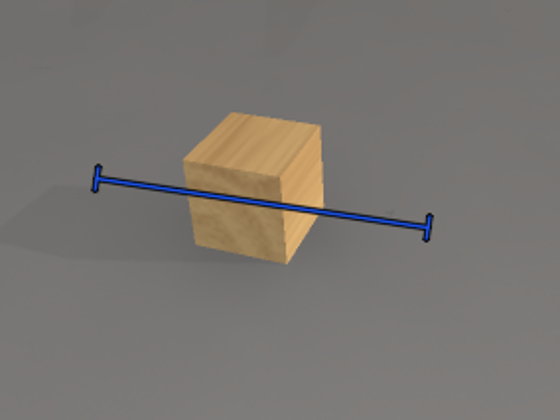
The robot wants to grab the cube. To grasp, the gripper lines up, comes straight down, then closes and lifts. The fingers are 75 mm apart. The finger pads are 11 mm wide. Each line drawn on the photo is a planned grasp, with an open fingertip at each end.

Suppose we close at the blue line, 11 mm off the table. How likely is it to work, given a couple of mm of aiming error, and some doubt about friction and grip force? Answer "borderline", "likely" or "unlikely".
likely
